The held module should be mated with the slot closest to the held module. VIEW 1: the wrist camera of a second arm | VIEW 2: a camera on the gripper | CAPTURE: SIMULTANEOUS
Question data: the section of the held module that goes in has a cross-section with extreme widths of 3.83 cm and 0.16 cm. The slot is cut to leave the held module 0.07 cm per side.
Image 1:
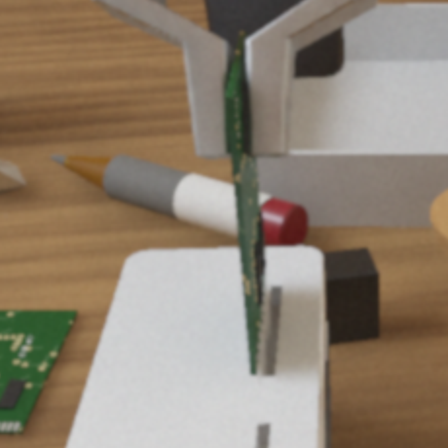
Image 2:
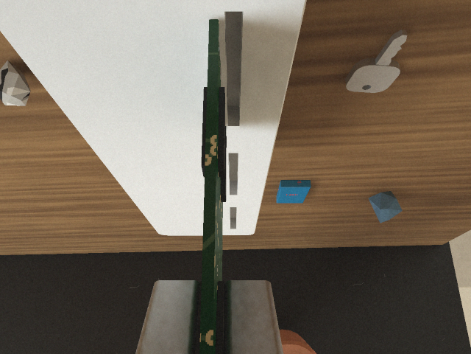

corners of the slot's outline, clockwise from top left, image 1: [270, 285], [282, 285], [275, 376], [261, 376]
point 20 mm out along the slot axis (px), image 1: [267, 255]
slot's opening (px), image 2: [233, 81]
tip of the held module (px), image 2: [217, 83]
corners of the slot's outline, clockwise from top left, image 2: [224, 11], [243, 11], [239, 126], [227, 126]
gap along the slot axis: 0.2 mm
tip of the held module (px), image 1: [258, 329]
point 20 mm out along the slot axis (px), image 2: [233, 169]
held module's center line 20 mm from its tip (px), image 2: [216, 171]
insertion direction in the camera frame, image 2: [0.00, -0.93, 0.37]
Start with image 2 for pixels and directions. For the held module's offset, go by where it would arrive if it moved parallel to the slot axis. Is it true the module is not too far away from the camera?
No
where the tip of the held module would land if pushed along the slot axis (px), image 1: [258, 330]
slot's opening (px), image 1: [272, 328]
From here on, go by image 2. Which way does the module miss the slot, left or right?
left
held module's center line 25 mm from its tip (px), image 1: [251, 238]
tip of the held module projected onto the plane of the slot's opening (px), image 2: [217, 83]
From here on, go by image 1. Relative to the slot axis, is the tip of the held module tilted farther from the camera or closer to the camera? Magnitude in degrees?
0.0°
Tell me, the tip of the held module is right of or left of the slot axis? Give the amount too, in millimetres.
3.4 mm left
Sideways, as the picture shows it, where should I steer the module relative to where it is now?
Further right
